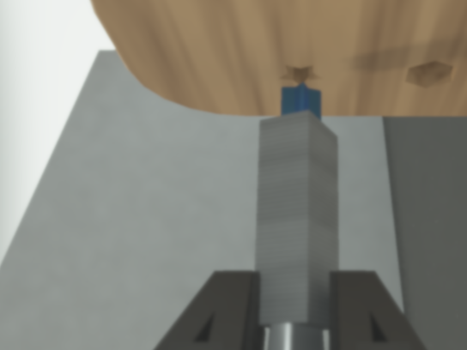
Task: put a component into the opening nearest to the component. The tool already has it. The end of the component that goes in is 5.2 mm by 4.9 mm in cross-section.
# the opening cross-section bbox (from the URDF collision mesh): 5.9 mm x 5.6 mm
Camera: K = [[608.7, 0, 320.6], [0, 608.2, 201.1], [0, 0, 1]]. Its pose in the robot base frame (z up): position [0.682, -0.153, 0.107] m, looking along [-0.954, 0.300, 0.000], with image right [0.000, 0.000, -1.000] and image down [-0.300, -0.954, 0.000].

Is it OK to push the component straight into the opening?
Not yet. Turn the component 25° clockwise, as seen from its back end. Then push it straight in.
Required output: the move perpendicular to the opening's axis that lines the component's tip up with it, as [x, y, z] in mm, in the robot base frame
[-0.1, 0.0, 0.0]
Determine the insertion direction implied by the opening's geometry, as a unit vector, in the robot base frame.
[0.00, 1.00, 0.00]
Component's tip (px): [300, 91]
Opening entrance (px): [300, 75]
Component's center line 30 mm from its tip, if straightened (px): [297, 328]
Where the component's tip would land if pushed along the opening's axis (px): [300, 74]
